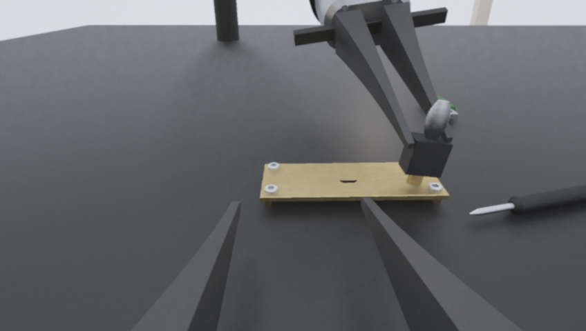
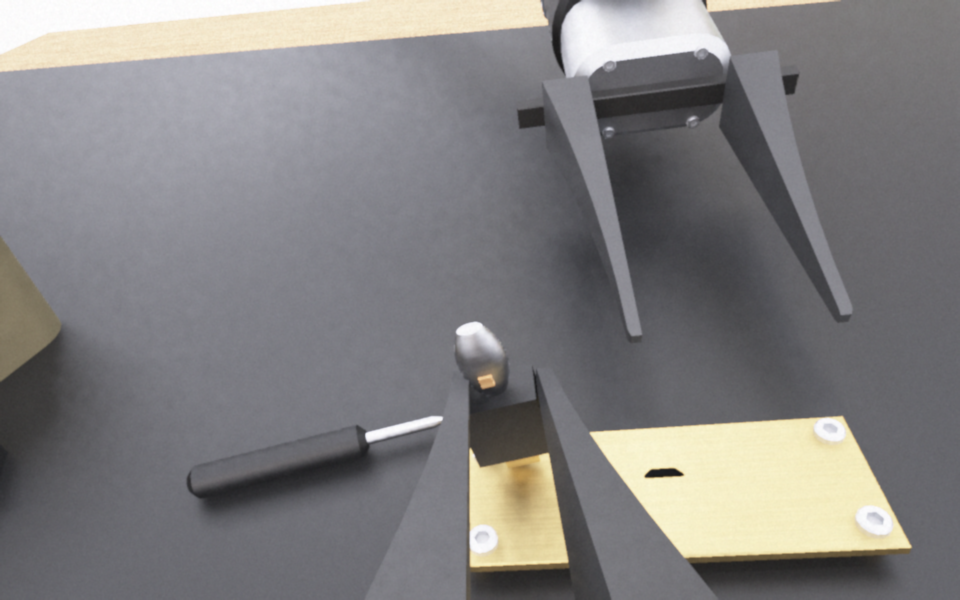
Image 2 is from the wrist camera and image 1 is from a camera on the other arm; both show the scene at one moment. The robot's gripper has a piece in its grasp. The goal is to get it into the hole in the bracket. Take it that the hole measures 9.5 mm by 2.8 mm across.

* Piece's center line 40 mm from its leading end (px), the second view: (476, 347)
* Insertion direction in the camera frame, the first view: [0.02, 0.88, 0.47]
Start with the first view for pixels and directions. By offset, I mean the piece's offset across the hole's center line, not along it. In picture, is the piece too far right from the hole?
Yes
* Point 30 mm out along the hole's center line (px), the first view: (352, 129)
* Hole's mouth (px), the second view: (663, 472)
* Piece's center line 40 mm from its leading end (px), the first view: (439, 112)
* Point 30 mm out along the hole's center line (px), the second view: (668, 384)
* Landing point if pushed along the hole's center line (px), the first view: (413, 185)
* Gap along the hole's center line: 0.8 mm
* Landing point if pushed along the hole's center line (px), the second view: (524, 464)
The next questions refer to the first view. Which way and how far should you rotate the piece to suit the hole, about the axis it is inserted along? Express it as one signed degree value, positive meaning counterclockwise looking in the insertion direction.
-3.4°
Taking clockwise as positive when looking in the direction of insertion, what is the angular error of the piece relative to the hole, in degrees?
-3.4°
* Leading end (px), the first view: (413, 184)
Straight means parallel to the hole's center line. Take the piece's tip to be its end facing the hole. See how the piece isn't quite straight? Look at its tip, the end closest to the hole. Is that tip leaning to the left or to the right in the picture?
Left
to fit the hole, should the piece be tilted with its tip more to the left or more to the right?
right
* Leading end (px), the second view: (524, 462)
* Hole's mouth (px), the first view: (348, 181)
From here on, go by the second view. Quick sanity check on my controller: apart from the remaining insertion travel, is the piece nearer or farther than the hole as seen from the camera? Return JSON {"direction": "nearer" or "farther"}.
{"direction": "farther"}
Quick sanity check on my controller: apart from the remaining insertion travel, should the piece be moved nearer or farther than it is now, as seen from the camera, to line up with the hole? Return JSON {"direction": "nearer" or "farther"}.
{"direction": "nearer"}
